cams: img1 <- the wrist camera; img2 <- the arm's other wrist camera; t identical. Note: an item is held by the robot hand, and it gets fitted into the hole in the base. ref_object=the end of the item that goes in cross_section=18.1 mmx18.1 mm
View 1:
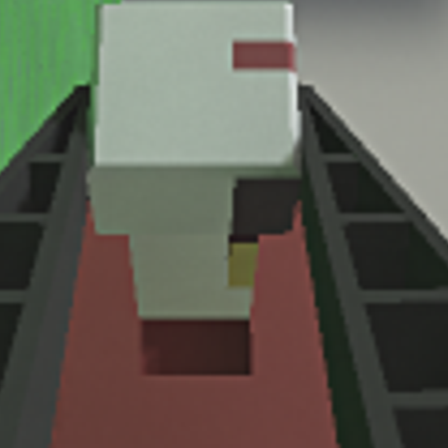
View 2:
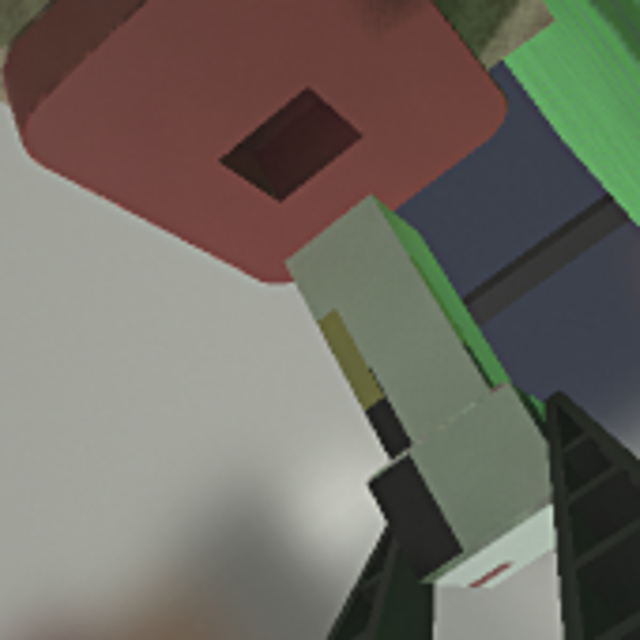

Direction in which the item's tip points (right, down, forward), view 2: [-0.48, -0.82, 0.32]
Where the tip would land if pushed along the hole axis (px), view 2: (297,149)
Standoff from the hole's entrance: 24.7 mm
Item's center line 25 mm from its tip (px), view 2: (420,362)
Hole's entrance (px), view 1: (195,322)
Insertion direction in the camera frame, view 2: [-0.48, -0.82, 0.32]
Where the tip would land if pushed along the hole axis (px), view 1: (194,317)
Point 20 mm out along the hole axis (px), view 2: (337,225)
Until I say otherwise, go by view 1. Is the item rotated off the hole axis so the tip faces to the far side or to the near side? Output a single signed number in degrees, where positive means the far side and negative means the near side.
0
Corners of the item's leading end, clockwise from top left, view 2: (284,262), (370,194), (418,232), (338,294)
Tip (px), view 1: (194,267)
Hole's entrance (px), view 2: (293,147)
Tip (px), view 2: (353,246)
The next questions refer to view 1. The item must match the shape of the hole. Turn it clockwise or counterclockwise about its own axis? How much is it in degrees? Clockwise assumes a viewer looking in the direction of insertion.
0°
